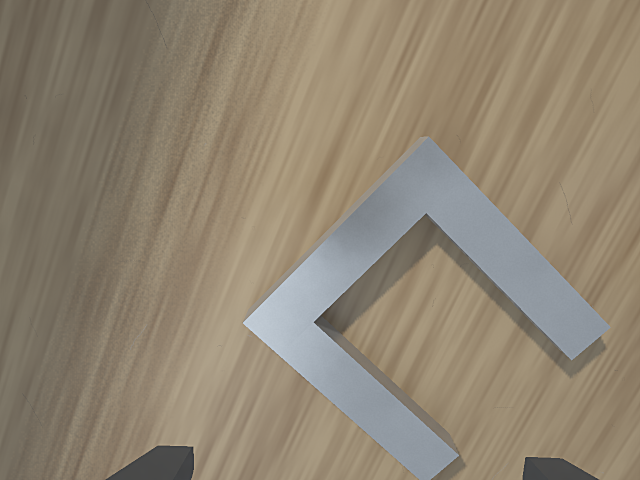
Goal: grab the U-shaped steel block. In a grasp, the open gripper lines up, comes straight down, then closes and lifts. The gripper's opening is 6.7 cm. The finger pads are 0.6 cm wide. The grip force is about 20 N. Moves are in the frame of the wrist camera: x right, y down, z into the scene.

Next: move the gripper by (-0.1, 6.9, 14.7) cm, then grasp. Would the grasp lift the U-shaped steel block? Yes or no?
No

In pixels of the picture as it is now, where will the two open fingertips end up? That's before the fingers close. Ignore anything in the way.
(269, 455) and (397, 459)

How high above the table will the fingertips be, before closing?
0.9 cm
